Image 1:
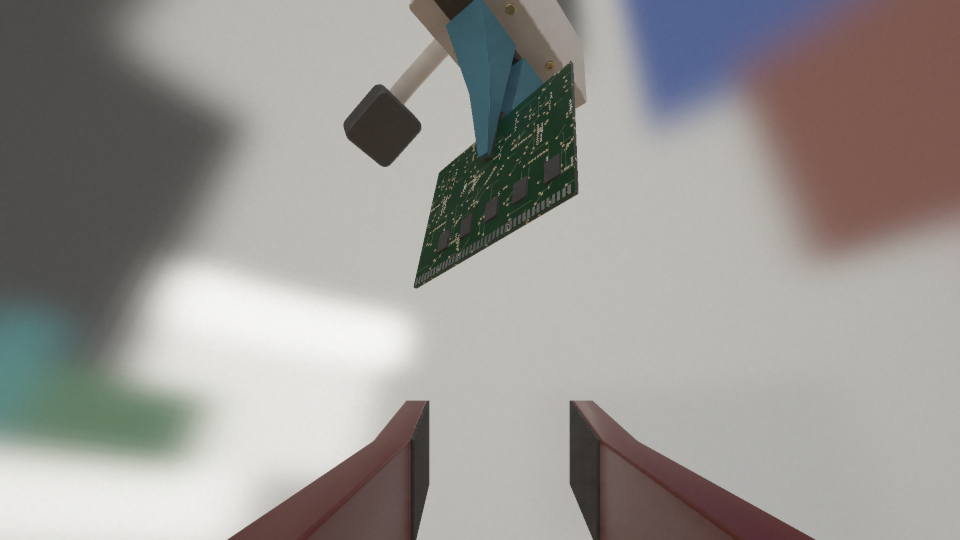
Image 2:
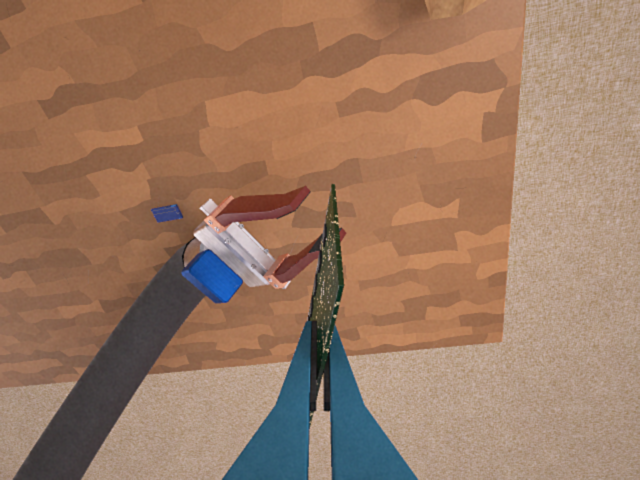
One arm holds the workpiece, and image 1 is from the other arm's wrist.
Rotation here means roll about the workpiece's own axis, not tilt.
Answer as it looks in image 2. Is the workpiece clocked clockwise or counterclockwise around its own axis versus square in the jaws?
Clockwise
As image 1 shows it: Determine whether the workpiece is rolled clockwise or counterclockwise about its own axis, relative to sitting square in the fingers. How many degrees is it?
8° counterclockwise
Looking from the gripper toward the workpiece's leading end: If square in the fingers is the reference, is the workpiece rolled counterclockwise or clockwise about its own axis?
Clockwise
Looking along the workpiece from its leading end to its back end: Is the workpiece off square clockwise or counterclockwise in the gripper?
Counterclockwise
